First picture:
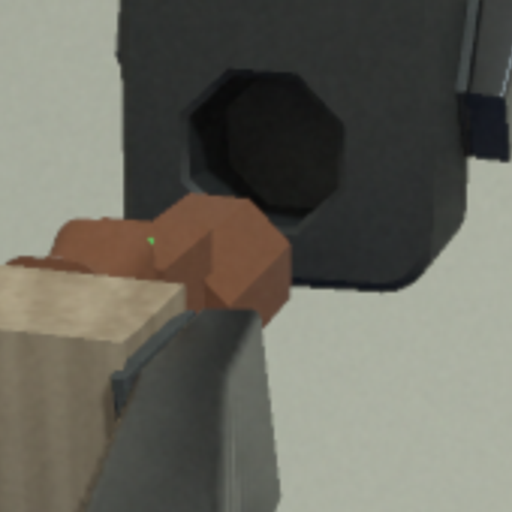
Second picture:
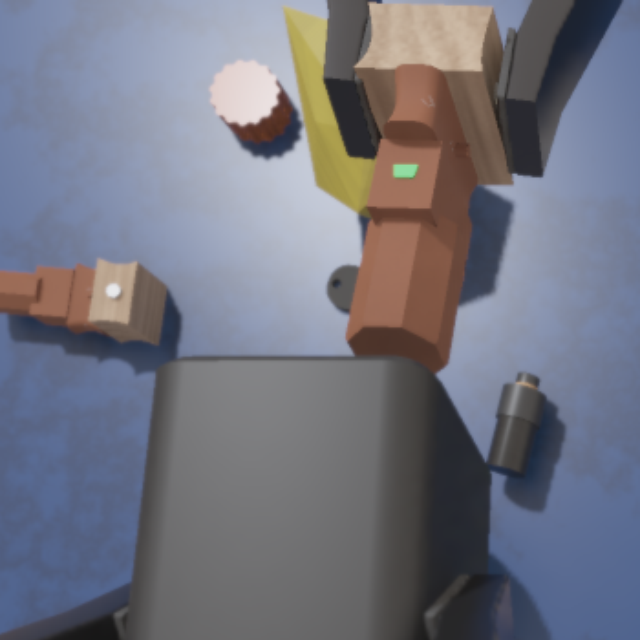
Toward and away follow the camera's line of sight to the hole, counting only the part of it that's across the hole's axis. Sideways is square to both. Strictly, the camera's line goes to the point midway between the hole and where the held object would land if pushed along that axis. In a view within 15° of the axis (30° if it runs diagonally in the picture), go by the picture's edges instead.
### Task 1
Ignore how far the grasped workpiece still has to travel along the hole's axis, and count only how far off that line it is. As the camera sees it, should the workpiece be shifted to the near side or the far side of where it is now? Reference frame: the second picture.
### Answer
the near side
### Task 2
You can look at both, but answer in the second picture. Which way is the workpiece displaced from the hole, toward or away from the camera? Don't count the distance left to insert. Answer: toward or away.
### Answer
away
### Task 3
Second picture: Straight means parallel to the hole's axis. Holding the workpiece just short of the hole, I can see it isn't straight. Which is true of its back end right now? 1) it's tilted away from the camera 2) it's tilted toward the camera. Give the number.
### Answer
1
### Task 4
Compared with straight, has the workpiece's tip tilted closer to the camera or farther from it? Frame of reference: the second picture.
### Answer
Closer to the camera.
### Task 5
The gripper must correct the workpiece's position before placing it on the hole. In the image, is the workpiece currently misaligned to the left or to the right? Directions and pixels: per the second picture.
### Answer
To the right
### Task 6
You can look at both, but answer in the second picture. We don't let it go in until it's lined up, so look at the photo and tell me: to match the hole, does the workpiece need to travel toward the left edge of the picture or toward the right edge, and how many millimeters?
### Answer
Toward the left edge, 4 mm
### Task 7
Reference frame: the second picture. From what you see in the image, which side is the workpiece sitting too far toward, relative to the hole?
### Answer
The right
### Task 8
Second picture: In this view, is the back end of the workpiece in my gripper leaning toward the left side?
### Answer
No
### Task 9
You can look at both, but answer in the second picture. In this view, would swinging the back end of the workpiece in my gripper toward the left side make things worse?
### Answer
No
